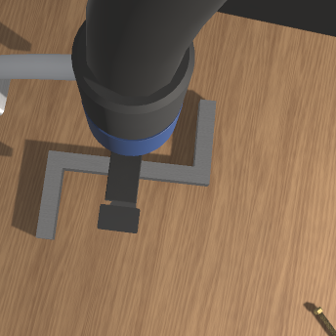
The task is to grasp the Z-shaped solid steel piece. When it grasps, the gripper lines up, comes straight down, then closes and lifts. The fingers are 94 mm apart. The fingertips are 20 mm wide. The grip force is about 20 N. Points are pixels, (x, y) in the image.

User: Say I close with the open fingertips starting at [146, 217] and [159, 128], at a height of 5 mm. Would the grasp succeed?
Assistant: Yes
